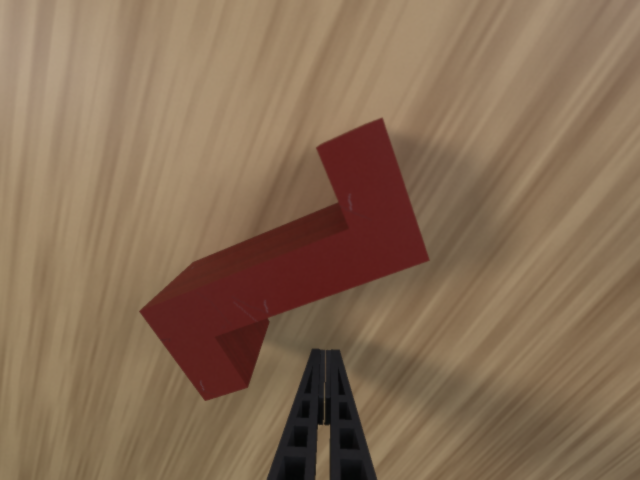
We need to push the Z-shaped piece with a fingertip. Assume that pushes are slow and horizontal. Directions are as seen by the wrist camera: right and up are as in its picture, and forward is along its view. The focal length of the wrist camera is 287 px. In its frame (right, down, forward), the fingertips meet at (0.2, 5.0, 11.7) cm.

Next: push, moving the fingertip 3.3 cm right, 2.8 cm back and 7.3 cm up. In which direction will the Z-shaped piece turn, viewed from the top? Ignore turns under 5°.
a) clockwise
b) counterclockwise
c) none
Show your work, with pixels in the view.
The push goes from (325, 363) to (434, 167).
In the view, it goes mostly up.
The center of mass is at (285, 261). Projected to the push's height, it's at (288, 253).
The push's line passes right of the center of mass.
Pushing up, right of the center of mass, turns it counterclockwise.
Answer: b
